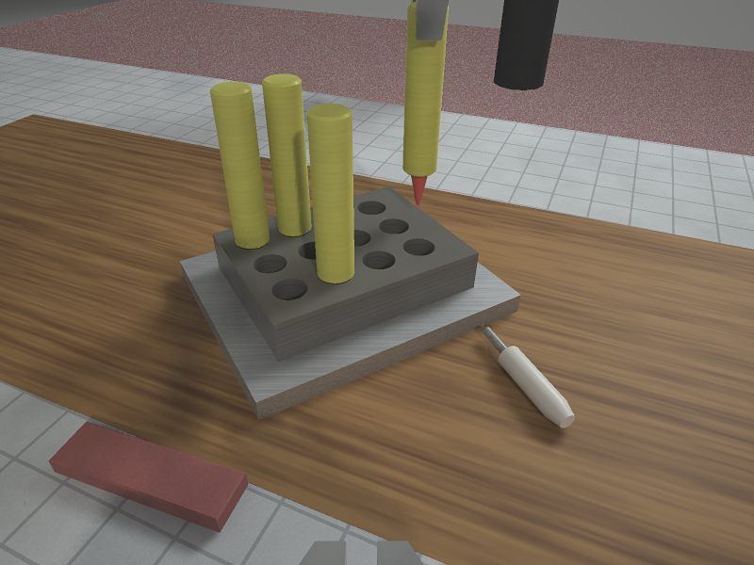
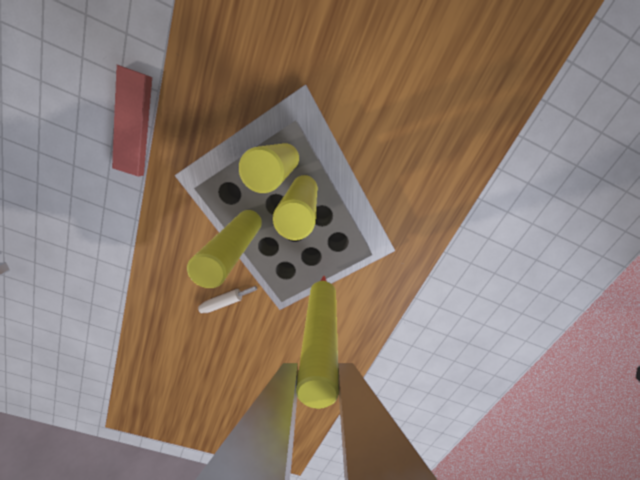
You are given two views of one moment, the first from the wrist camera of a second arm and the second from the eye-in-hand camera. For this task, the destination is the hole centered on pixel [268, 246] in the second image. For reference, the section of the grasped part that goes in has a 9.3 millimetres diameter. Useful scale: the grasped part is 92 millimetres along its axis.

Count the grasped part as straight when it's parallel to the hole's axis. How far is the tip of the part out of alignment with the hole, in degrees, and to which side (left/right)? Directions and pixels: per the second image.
2 degrees, right
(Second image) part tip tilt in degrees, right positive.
2
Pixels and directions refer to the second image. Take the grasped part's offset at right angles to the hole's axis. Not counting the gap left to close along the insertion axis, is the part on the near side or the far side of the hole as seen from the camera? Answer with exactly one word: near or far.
far
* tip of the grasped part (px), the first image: [417, 204]
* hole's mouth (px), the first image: [378, 260]
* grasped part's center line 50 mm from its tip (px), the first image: [422, 107]
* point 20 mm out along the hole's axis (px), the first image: [379, 221]
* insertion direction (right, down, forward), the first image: [0.00, 0.80, 0.59]
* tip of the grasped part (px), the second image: [323, 276]
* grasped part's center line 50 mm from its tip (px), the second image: [321, 322]
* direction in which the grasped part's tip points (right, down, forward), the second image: [0.04, -0.35, 0.94]
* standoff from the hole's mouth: 8 mm
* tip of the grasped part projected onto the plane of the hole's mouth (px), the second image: [323, 271]
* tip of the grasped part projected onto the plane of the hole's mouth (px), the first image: [416, 217]
